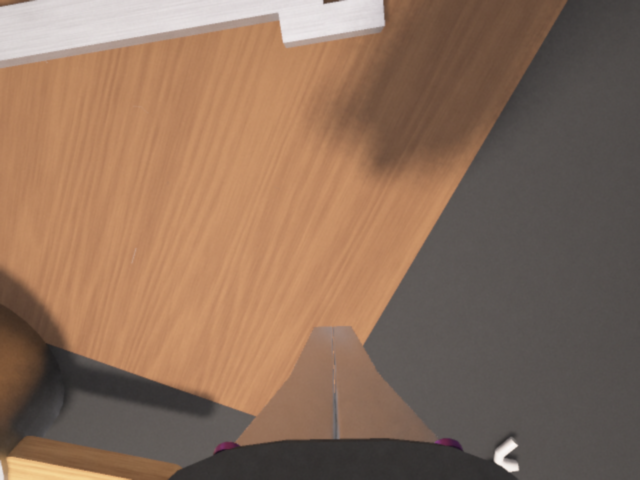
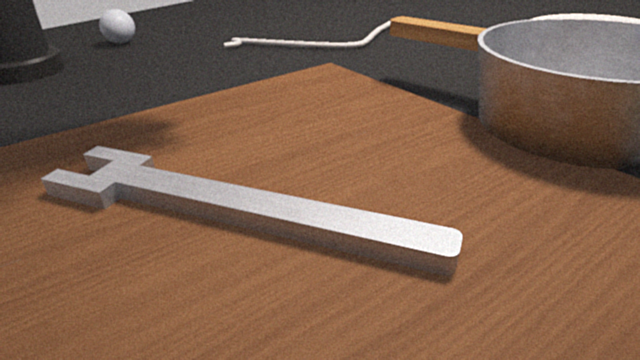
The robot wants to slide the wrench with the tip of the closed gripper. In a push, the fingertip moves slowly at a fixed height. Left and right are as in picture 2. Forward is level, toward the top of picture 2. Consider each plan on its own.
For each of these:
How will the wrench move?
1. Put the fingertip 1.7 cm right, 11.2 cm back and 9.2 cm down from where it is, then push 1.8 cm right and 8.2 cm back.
It slides, and turns clockwise by about 10° (seen from above).
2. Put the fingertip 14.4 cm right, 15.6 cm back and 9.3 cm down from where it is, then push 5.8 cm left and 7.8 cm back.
It slides, and turns clockwise by about 25° (seen from above).
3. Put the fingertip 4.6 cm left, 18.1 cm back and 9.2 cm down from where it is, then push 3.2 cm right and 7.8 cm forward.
It slides, and turns clockwise by about 20° (seen from above).
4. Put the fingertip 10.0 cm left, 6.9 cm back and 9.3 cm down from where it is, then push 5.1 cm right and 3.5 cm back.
It slides along with almost no turn.
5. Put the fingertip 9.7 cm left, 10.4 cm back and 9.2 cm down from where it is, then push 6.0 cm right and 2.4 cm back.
It slides along with almost no turn.
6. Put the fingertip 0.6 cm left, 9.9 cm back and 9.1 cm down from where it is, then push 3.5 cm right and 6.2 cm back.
It slides along with almost no turn.
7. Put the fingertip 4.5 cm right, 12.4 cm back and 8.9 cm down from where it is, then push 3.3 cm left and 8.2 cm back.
It slides, and turns clockwise by about 30° (seen from above).
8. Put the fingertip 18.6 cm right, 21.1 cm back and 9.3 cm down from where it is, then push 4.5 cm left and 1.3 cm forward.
It slides along with almost no turn.
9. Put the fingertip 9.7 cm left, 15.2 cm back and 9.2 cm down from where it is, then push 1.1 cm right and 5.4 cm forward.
It slides, and turns clockwise by about 10° (seen from above).
